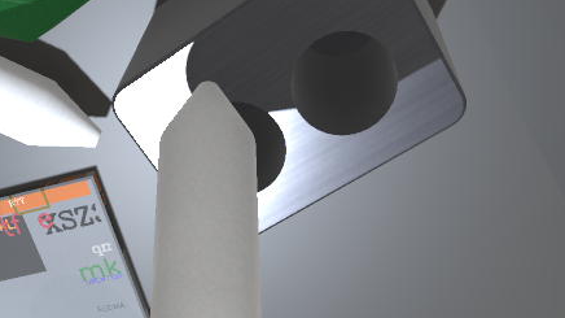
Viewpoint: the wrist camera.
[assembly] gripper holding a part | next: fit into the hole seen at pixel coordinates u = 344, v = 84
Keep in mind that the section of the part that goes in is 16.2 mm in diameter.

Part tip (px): (208, 90)
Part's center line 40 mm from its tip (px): (206, 263)
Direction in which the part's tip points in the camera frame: [0.01, -0.82, 0.57]
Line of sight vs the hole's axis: 19 degrees
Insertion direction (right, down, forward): [0.09, -0.58, 0.81]
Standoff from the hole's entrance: 4.1 mm
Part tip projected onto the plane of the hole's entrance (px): (210, 82)
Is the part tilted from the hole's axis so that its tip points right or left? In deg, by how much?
Left, 5 degrees
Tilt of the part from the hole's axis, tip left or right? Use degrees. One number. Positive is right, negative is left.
-5
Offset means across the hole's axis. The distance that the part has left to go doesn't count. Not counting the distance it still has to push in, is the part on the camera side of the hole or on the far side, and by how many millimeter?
On the far side, 1.3 mm.
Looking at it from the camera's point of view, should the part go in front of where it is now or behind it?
front
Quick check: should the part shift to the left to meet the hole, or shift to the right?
It should shift to the right.
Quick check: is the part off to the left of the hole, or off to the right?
It's off to the left.
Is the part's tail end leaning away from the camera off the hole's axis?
Yes
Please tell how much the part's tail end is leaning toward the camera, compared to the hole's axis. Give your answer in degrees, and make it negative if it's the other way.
-20
